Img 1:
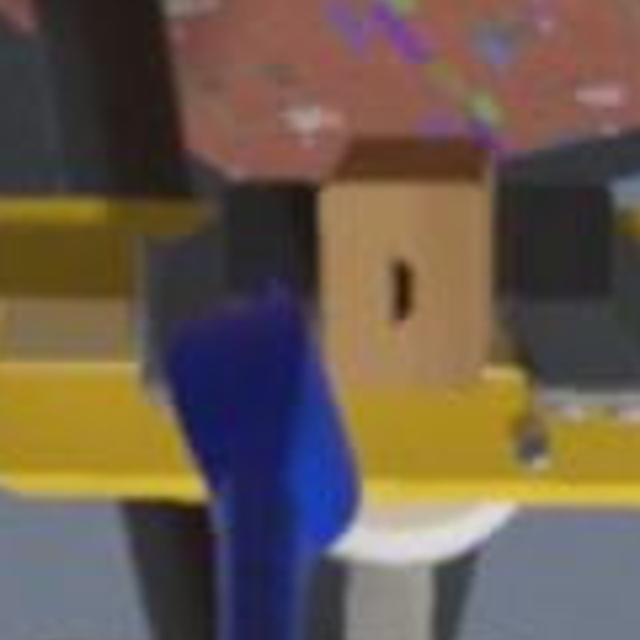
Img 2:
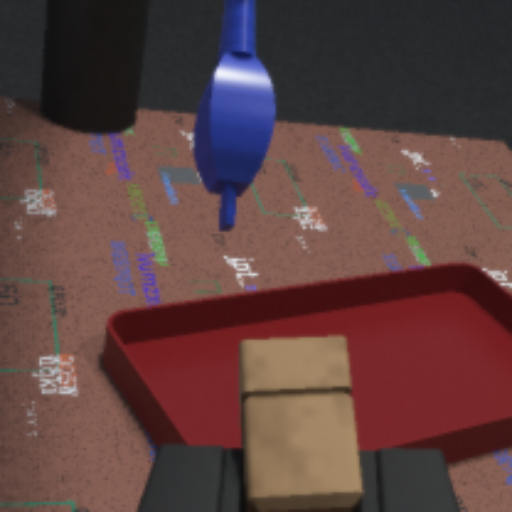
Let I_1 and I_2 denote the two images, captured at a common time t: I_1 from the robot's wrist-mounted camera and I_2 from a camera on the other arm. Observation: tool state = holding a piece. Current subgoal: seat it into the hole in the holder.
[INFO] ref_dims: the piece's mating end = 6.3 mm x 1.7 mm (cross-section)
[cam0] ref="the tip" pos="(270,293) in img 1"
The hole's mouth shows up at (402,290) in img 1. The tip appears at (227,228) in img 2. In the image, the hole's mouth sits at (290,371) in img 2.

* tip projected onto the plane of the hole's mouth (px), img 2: (236,397)

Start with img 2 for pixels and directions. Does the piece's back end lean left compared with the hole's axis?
no

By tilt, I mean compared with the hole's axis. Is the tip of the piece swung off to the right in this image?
No.

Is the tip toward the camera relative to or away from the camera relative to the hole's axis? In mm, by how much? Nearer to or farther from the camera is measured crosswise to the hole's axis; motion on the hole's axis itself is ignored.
away, 7.5 mm

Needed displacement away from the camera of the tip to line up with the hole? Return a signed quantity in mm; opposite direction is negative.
-7.5
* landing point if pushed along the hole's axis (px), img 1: (315,207)
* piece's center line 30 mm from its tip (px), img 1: (262,539)
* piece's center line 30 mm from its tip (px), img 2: (236,54)
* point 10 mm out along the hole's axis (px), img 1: (393,319)
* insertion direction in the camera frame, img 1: [0.11, -0.35, 0.93]

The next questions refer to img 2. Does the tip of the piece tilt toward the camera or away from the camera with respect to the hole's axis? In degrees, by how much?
away, 20°

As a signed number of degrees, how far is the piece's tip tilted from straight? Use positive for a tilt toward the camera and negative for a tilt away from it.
-20°

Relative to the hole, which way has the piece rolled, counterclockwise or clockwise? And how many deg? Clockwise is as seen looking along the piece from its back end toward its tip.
counterclockwise, 13°
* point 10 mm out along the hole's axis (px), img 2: (285,311)

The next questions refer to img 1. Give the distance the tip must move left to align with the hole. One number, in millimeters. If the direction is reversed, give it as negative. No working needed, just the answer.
-8.1

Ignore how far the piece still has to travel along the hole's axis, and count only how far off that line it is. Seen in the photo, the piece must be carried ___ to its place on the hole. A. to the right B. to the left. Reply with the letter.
A
